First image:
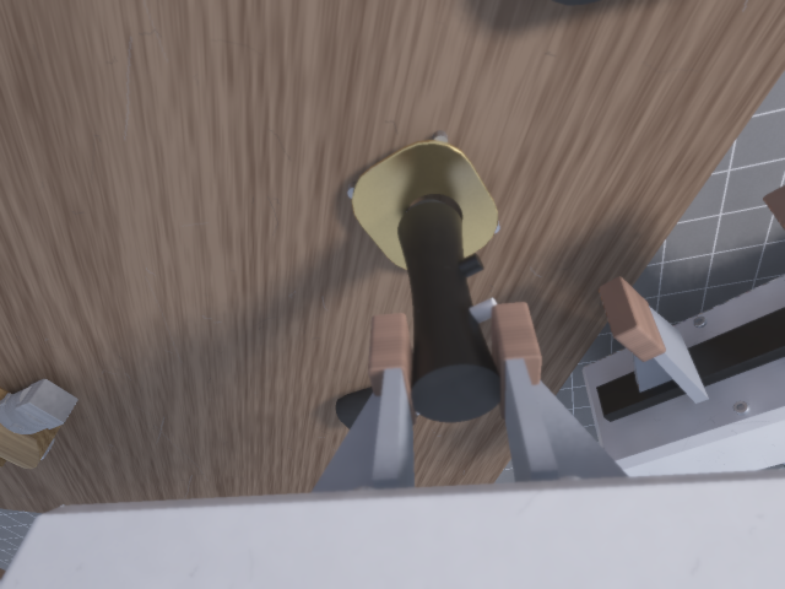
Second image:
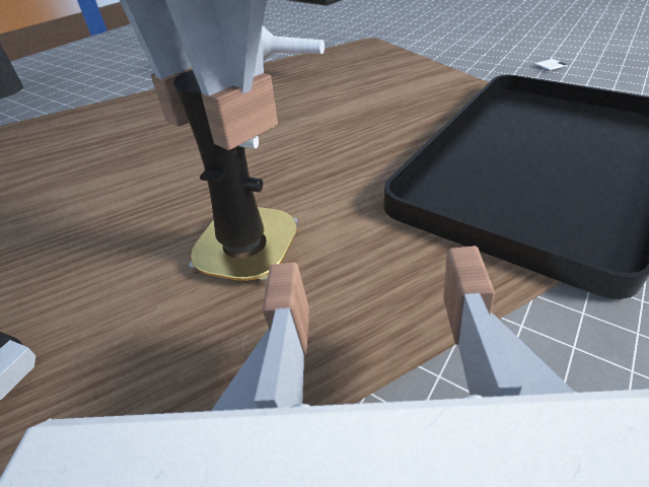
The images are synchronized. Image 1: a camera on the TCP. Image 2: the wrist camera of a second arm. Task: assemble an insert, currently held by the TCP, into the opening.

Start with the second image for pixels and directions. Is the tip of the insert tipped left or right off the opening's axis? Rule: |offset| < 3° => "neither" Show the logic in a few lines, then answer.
Tip at (241, 240)
30 mm back along its center line: (231, 191)
If it were straight, that would be at (228, 189)
The difference has a component of 2.1 px right
At about 2.29 px/mm, that's 2.1 / 2.29 = 0.9 mm
Its rear end leans asin(0.9 / 30) = 2° that way, so its tip points left
Final answer: neither
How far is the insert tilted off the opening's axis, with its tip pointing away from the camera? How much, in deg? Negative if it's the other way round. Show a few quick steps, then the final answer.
If it were straight, the insert would be seen about 50° from end-on
It's seen about 48° from end-on
Its rear end leans 50 - 48 = 2° toward the camera, so its tip points away from the camera
Final answer: 2
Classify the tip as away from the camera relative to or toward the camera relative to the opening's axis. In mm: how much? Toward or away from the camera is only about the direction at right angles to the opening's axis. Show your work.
The second image: tip at (241, 240), opening at (244, 243)
The first image: tip at (428, 220), opening at (433, 219)
Let g be the gap along the axis, d the offset away from the second image's camera, and s the offset to the right in the second image
s ≈ -1.0 mm
In the second image it looks 1.7 mm out along the axis: 0.77 g + 0.64 d = 1.7
In the first image it looks 0.3 mm out along the axis: 0.55 g - 0.42 d - 0.72 s = 0.3
Solving: g = 0.7 mm, d = 1.9 mm
Final answer: Away, 1.9 mm
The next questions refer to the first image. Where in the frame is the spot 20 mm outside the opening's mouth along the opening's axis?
(436, 251)
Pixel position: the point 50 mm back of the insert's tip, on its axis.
(443, 313)
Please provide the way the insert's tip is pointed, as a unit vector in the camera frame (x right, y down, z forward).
[-0.04, -0.66, 0.75]
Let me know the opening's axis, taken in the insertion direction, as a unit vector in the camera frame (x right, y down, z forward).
[0.02, -0.67, 0.74]
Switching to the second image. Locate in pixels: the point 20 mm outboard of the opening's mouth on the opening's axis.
(236, 210)
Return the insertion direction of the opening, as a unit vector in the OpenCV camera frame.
[0.06, 0.74, 0.67]
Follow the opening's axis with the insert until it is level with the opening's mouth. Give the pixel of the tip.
(242, 241)
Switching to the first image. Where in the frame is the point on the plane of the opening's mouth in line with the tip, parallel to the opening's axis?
(428, 219)
